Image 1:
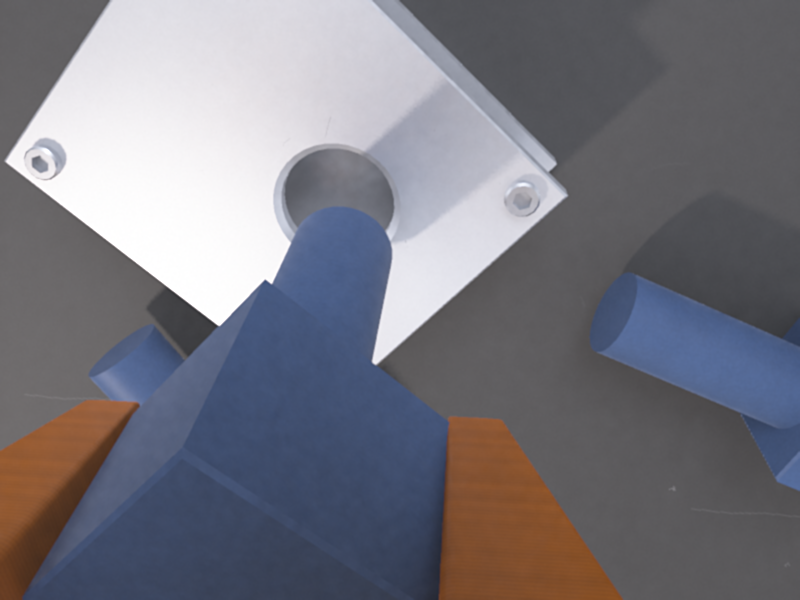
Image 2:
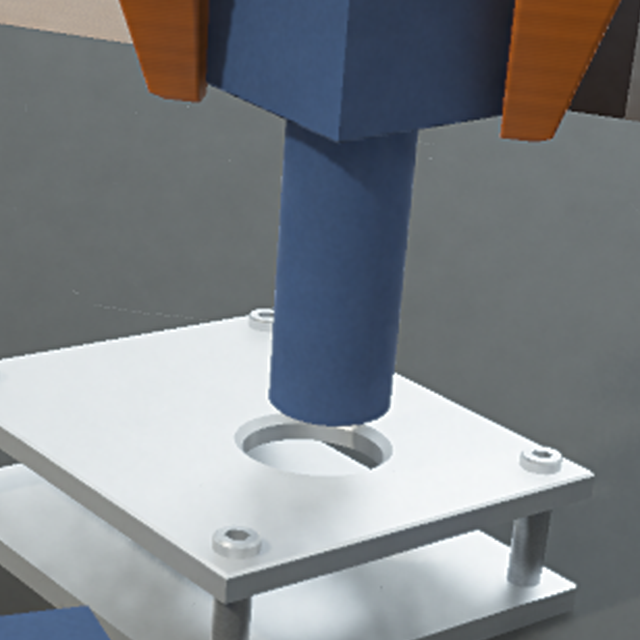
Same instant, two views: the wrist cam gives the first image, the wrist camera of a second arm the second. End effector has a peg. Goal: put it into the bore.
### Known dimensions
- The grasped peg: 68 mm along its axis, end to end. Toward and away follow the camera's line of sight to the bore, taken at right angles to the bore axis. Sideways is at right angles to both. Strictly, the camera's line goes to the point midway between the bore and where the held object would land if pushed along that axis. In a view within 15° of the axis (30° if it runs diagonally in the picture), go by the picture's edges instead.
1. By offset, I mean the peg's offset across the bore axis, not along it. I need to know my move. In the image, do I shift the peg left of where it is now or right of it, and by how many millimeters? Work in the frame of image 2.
Left of it, 1.7 mm
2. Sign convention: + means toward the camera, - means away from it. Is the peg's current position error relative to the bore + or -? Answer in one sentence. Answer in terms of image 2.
The error is +.
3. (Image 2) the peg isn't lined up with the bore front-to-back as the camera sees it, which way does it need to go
back, away from the camera
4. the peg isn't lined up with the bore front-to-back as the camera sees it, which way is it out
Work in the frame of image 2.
forward, toward the camera
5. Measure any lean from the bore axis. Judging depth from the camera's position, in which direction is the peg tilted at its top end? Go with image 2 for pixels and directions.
Toward the camera's position
